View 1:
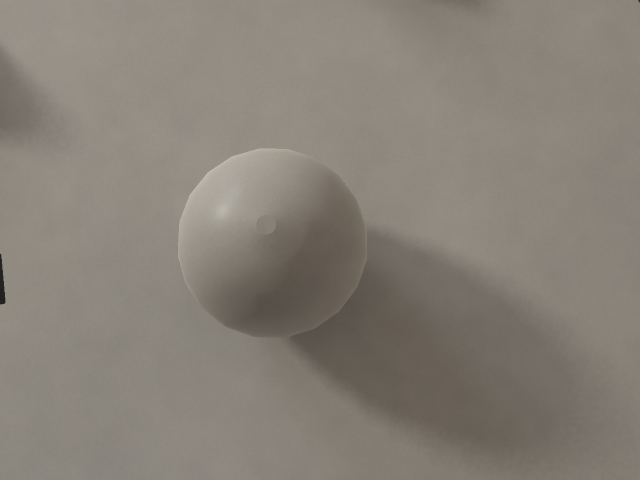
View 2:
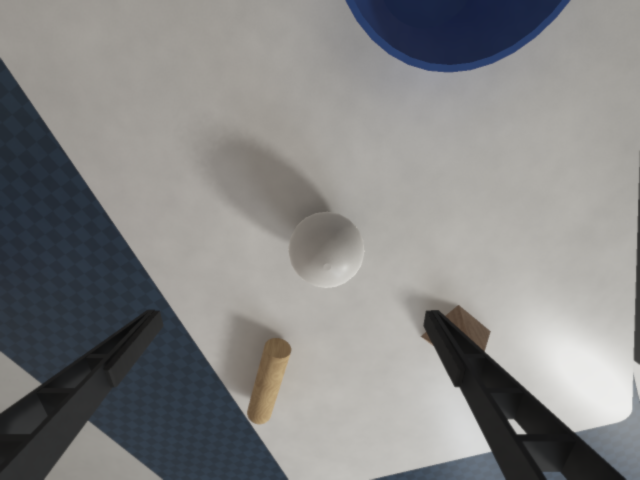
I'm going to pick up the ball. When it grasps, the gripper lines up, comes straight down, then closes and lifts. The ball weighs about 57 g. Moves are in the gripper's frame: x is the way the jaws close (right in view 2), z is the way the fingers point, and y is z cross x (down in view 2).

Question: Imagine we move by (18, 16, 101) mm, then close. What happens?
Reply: It's held firmly, and lifts cleanly.

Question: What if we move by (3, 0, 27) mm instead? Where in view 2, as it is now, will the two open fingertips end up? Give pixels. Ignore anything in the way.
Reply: (195, 282) and (410, 283)

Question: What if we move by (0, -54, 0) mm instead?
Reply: (128, 180) and (446, 180)

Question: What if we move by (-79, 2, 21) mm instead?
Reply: (13, 293) and (236, 293)

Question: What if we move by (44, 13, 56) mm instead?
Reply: (288, 276) and (463, 276)
